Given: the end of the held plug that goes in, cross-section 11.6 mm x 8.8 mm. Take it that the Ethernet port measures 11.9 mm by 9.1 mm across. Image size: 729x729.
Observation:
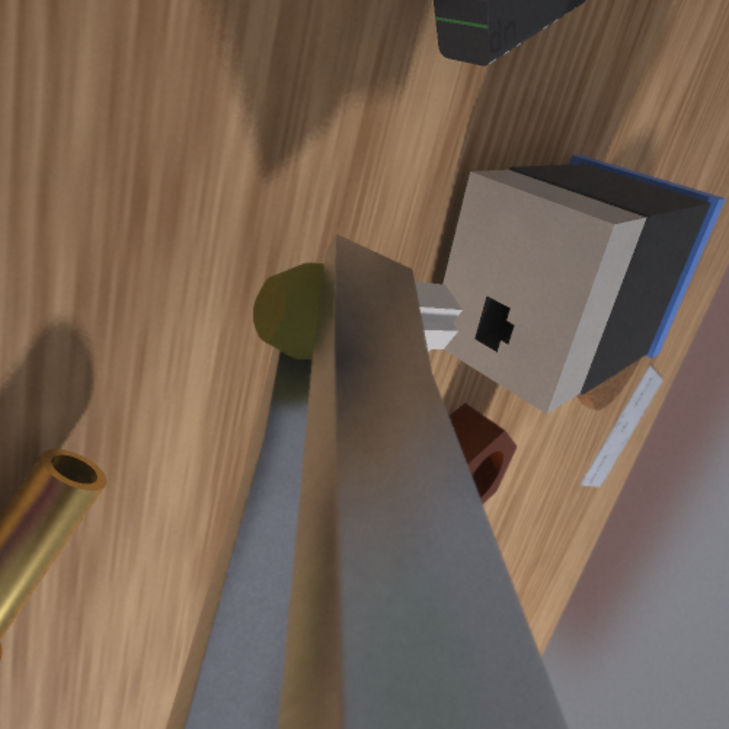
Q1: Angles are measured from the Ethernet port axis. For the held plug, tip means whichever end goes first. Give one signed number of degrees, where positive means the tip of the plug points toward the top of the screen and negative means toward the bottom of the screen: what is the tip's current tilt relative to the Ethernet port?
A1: -14.6
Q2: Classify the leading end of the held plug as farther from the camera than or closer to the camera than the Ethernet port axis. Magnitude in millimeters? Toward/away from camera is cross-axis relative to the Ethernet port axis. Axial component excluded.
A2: closer, 10.5 mm
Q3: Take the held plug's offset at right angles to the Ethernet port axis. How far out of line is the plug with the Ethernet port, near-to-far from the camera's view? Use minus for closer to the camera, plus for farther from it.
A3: -10.5 mm
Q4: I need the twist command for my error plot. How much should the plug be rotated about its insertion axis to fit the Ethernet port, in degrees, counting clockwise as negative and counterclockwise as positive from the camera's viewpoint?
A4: 20.4°
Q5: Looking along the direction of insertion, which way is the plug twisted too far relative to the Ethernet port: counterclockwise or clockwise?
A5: clockwise
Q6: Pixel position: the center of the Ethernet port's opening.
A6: [491, 324]
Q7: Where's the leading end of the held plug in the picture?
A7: [438, 318]
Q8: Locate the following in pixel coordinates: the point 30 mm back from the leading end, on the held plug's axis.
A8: [304, 310]
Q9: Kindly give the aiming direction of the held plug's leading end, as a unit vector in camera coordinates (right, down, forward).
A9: [0.77, 0.08, 0.64]
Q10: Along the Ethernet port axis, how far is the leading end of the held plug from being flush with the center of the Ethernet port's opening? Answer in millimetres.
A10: 28.9 mm
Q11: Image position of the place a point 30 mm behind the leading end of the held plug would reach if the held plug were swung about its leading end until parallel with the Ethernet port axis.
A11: [314, 358]
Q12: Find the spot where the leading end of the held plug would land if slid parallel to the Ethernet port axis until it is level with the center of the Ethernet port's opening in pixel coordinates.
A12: [519, 292]
